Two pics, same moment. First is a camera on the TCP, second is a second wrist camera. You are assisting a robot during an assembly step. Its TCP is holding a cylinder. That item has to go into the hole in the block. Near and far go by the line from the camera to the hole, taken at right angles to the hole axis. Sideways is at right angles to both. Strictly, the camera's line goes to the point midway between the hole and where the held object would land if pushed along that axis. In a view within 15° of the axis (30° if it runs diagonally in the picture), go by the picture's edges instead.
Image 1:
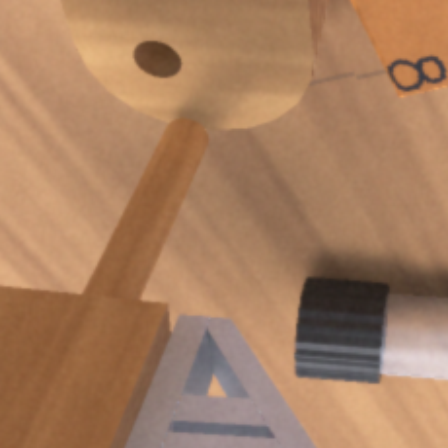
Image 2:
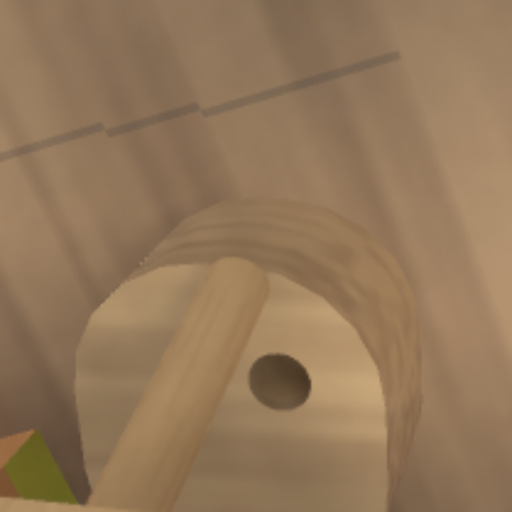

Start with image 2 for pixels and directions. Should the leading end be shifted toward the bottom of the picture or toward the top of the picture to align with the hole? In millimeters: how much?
9 mm down
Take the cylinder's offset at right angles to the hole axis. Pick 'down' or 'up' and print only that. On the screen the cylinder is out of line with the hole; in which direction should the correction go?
down
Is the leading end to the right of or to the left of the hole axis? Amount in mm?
2 mm left
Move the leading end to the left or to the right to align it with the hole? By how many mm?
2 mm right
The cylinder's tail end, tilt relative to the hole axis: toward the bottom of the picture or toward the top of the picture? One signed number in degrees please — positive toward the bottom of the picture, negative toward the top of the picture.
11
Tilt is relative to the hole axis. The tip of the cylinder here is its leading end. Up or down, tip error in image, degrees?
Up 11°
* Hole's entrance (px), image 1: (157, 59)
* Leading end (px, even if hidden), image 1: (188, 134)
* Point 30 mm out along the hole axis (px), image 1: (70, 289)
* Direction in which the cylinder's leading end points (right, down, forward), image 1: [0.04, -0.61, 0.79]
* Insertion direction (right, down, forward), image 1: [0.05, -0.75, 0.66]
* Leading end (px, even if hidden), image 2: (239, 281)
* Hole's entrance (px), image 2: (279, 382)
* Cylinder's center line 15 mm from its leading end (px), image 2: (181, 401)
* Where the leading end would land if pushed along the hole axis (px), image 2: (245, 273)
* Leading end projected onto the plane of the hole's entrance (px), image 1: (191, 123)
